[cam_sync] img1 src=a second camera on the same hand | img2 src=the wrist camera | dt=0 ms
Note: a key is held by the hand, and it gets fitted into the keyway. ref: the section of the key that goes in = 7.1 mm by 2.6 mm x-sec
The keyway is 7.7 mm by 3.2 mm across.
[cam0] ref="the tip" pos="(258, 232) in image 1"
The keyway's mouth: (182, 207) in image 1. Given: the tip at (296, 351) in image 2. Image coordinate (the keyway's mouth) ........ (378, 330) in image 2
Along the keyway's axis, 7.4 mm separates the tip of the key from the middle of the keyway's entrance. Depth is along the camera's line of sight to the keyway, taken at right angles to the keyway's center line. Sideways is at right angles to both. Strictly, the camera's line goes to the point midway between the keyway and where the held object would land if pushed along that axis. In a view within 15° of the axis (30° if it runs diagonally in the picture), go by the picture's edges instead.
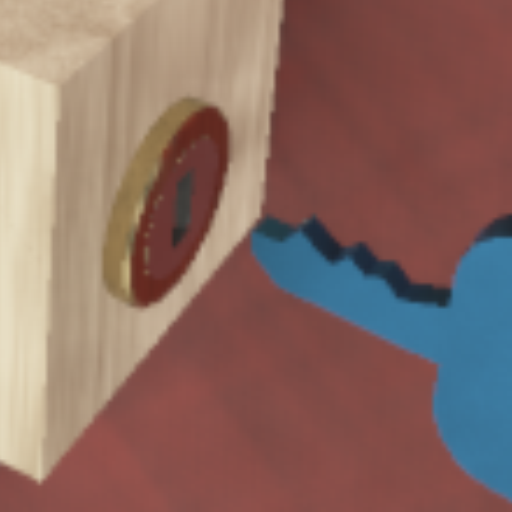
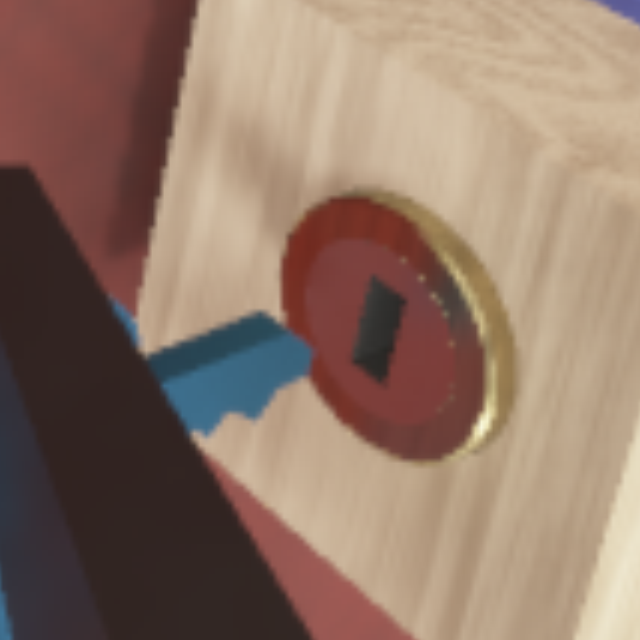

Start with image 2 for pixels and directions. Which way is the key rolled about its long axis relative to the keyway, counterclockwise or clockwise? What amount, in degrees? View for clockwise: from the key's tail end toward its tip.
0°
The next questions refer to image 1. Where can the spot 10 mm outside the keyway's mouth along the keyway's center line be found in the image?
(279, 250)
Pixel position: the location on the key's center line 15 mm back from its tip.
(409, 304)
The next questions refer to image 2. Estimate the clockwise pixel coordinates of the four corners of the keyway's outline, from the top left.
(371, 273), (407, 299), (385, 388), (350, 360)
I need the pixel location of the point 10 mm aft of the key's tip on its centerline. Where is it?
(197, 391)
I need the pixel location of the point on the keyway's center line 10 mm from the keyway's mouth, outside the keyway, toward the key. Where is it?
(279, 367)
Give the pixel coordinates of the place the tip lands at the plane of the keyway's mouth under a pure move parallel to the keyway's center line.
(368, 324)
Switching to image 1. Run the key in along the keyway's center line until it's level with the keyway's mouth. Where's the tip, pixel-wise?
(187, 201)
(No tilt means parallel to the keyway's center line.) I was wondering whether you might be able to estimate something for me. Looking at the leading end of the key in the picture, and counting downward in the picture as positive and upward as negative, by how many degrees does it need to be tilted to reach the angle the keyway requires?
+2°
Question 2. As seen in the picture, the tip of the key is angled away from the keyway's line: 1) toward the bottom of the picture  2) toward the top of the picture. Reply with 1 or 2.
2
